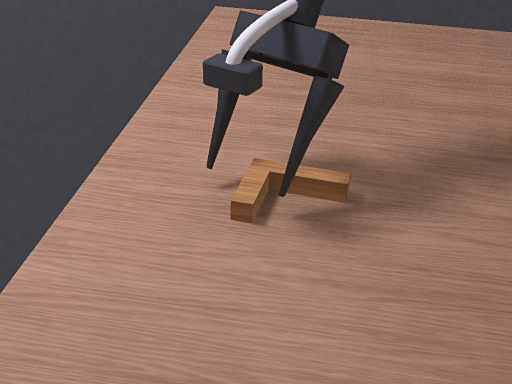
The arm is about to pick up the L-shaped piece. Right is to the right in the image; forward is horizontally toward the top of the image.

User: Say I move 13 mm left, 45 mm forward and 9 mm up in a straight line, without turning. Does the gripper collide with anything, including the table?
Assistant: No.
